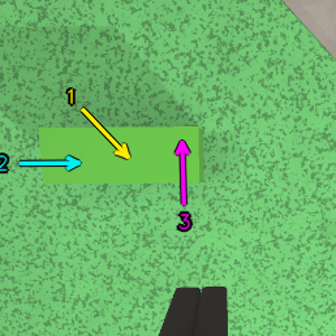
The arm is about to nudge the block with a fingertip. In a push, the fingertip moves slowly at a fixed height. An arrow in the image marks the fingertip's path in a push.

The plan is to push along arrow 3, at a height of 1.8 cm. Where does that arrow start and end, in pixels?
From (183, 203) to (182, 142)

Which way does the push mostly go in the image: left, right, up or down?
up

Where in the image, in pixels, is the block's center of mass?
(130, 155)

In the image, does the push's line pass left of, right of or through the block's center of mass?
Right of it

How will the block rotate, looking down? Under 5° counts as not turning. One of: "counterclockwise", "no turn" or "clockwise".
counterclockwise
